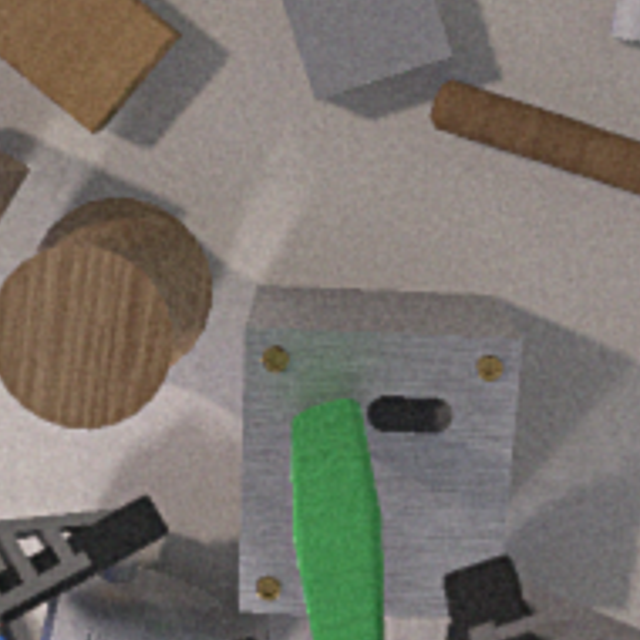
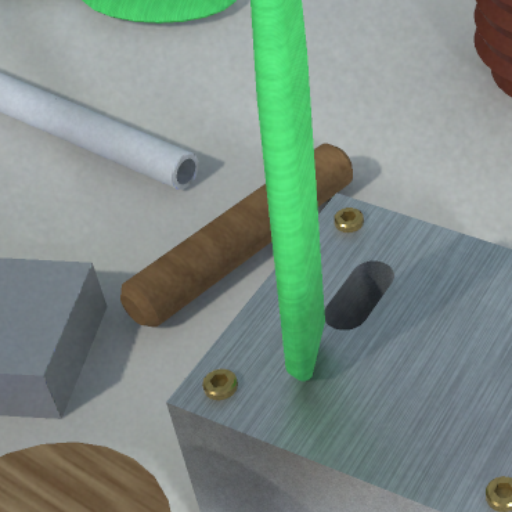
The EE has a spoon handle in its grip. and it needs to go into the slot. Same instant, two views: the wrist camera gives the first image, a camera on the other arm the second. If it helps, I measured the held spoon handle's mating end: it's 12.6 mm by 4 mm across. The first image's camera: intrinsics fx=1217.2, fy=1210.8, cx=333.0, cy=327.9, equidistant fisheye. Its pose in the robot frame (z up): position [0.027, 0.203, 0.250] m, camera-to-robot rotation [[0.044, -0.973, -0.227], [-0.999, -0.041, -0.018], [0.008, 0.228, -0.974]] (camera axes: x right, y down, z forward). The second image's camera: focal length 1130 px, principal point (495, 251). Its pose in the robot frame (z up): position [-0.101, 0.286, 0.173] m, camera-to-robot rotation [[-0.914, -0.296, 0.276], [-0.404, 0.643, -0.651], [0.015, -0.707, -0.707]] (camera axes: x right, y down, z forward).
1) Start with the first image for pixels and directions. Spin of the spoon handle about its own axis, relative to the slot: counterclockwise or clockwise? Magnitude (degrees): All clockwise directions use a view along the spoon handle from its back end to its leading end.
Counterclockwise, 20 degrees

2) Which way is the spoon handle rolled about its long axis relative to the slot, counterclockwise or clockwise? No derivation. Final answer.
Counterclockwise

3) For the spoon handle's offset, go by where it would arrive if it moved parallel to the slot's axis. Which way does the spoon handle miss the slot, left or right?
left

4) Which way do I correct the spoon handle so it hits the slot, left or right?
right

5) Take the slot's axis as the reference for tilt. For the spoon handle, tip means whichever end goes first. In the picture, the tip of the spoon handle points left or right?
left

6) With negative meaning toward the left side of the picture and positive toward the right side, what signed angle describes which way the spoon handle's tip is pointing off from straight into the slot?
-2°

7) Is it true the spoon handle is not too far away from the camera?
Yes

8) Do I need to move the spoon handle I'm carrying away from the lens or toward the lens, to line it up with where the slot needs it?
I need to move it away from the lens.

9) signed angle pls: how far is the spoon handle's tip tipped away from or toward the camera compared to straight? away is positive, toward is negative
-2°

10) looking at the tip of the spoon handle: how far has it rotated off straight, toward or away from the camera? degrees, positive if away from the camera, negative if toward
-2°

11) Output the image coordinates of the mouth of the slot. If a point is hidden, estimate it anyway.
(409, 414)

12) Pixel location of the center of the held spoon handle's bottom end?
(325, 409)

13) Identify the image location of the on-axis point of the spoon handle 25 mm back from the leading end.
(330, 461)

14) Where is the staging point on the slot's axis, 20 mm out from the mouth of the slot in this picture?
(418, 451)

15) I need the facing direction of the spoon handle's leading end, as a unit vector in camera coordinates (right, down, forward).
[-0.04, -0.26, 0.96]

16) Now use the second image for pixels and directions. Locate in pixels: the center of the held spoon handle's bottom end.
(307, 361)

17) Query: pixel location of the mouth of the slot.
(359, 294)

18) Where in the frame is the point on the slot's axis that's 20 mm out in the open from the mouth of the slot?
(349, 198)

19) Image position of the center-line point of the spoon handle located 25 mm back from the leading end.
(296, 236)

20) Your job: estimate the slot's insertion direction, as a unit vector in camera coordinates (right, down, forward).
[-0.01, 0.71, 0.71]

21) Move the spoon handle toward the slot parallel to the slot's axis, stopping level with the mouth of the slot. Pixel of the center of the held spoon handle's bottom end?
(307, 362)

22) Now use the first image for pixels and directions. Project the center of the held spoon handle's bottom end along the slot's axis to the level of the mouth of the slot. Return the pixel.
(325, 409)
